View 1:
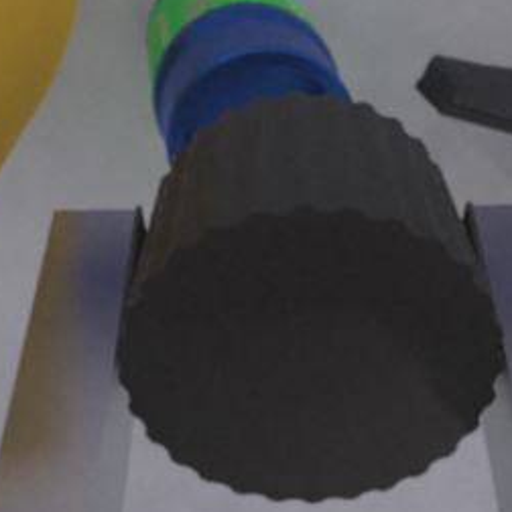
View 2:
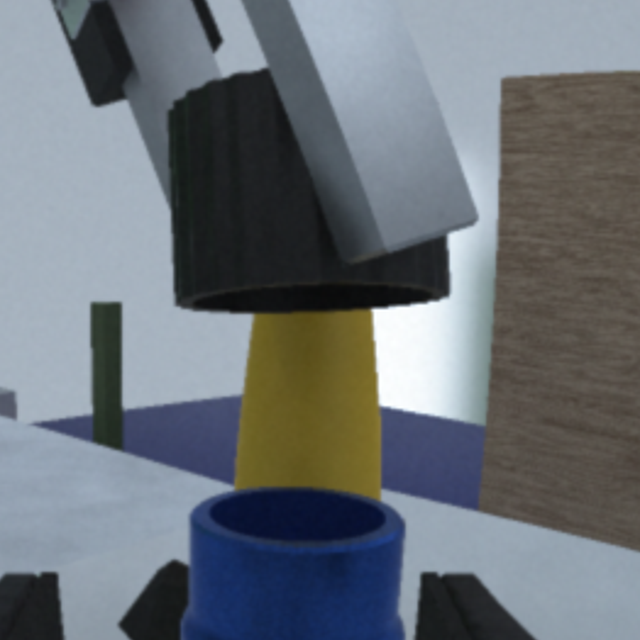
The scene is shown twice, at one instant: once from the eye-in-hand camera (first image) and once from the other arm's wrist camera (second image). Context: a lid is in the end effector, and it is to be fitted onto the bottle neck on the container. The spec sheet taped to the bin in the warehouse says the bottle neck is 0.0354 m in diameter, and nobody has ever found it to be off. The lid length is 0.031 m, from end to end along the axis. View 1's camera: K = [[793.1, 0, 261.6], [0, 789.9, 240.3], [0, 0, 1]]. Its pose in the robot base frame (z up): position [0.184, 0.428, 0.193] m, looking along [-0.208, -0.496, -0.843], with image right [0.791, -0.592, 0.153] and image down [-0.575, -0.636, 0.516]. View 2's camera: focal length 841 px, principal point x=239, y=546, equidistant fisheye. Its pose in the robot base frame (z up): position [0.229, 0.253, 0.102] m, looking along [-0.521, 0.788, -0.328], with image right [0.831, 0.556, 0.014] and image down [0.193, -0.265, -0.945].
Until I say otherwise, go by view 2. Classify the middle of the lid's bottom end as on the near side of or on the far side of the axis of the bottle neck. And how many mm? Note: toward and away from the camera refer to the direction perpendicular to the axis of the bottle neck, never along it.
0.5 mm to the far side
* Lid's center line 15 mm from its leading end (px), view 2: x=308, y=206
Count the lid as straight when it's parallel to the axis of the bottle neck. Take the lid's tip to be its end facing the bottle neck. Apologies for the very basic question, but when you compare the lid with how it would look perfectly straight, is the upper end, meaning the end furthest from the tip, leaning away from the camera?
Yes
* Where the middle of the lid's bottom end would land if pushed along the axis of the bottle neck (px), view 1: x=264, y=135
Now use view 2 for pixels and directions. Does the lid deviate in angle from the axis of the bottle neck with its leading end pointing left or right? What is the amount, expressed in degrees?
4 deg right
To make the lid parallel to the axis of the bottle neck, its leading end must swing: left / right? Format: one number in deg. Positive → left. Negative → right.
4
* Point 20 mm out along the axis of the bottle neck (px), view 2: x=301, y=391
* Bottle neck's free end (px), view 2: x=297, y=513
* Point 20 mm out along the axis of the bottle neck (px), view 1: x=283, y=193
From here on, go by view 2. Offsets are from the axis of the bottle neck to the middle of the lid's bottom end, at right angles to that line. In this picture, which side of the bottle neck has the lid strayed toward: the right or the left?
It has strayed toward the right.
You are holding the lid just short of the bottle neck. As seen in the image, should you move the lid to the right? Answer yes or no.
No
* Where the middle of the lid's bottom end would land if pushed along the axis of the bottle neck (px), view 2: x=305, y=512
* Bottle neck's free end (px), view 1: x=263, y=142
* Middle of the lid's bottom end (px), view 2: x=312, y=299
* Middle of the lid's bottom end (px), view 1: x=301, y=231
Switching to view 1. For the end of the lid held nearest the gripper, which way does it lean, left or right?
left
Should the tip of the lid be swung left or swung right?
It should be swung left.
